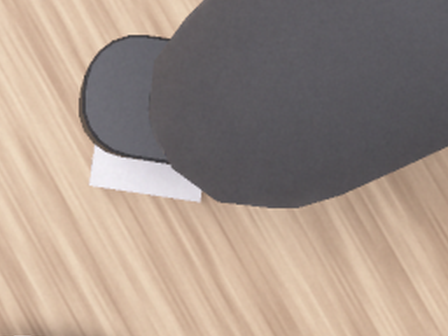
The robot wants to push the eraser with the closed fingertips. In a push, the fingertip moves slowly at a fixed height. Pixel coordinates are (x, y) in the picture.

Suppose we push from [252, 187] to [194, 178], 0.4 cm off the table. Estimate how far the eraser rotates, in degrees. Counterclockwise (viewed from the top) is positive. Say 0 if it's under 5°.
0
